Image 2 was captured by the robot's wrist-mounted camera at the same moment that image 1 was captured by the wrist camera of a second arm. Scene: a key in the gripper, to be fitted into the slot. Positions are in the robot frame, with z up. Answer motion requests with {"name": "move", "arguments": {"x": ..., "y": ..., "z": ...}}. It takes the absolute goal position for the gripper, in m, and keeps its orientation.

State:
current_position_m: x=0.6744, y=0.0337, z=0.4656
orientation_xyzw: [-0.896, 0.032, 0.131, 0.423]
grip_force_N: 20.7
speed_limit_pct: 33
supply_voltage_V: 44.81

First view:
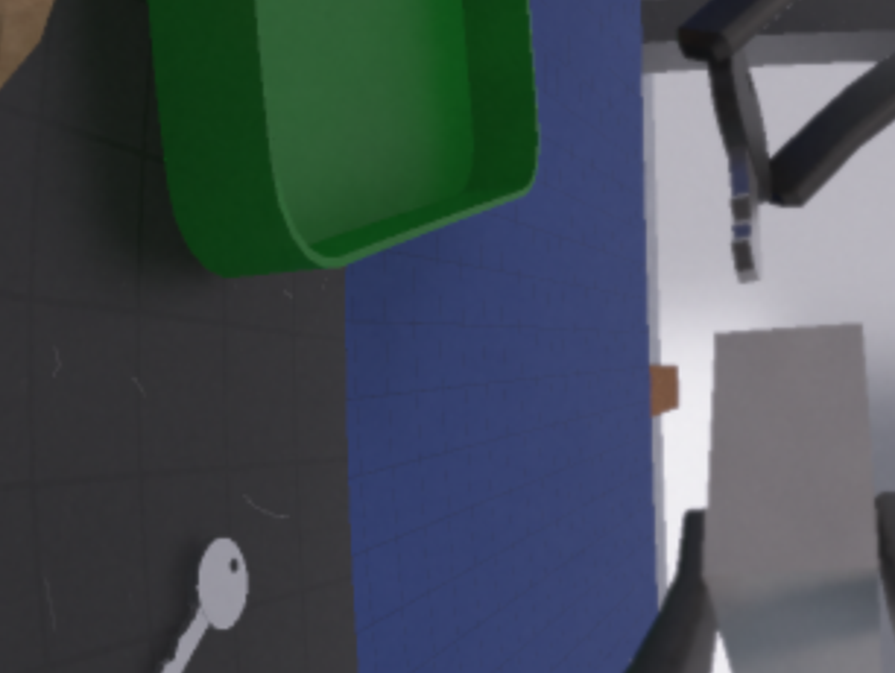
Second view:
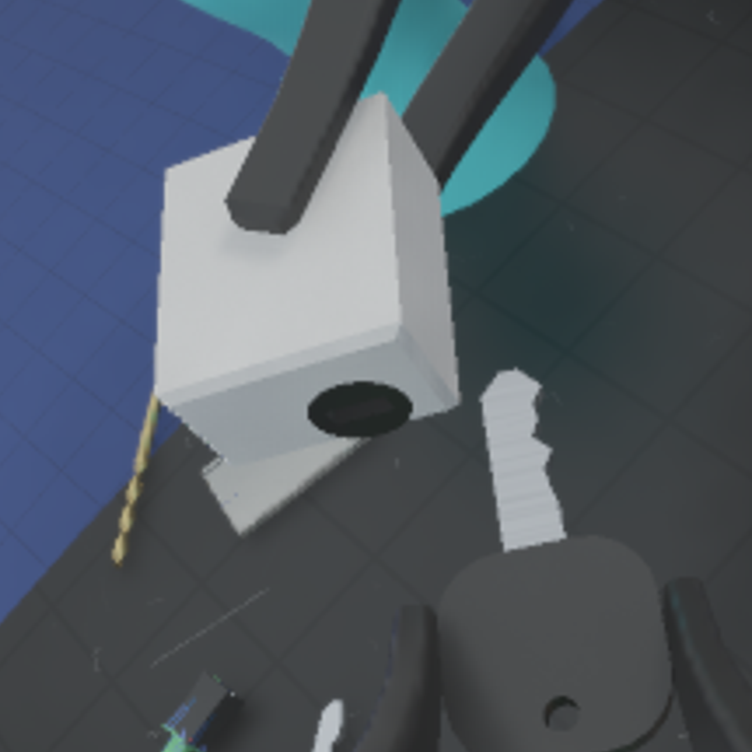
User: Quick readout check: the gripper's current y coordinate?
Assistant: 0.0337 m
